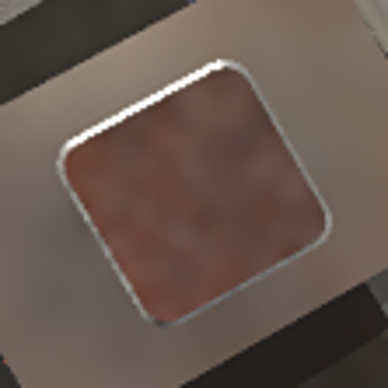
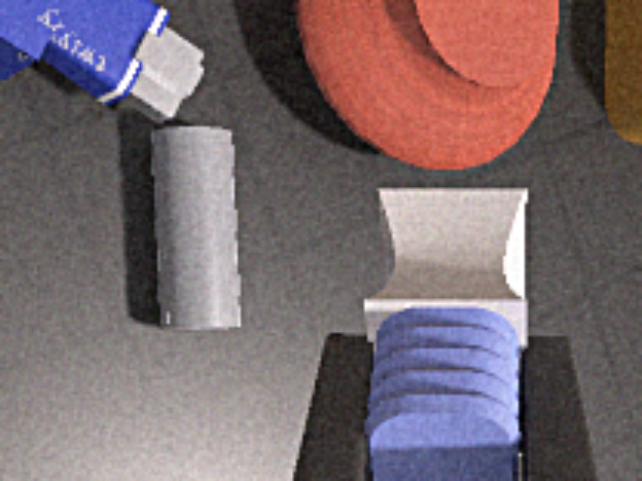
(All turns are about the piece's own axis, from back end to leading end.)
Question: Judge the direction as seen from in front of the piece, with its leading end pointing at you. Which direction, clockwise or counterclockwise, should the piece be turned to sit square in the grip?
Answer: Counterclockwise
